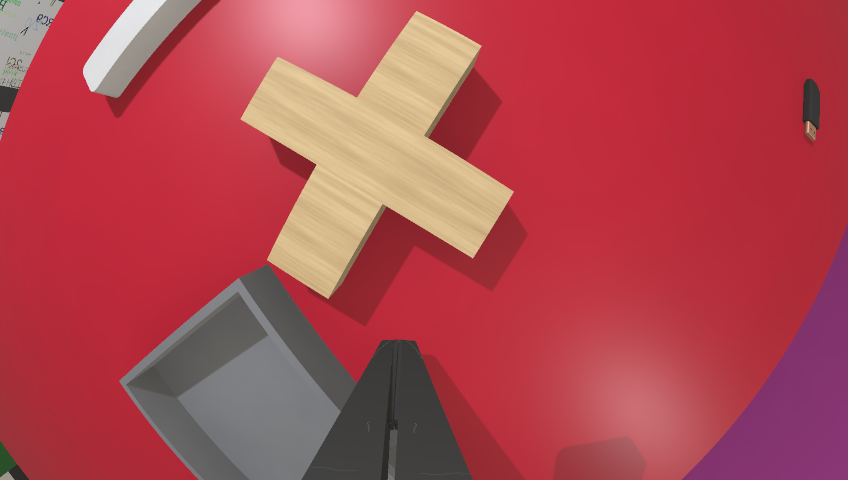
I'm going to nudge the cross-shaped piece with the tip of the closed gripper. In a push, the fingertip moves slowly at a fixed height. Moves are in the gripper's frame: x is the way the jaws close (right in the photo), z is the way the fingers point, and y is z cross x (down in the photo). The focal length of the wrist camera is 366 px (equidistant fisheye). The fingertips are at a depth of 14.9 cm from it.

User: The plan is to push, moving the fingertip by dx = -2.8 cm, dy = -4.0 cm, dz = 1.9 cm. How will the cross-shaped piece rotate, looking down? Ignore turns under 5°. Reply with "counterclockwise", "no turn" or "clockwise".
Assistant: clockwise
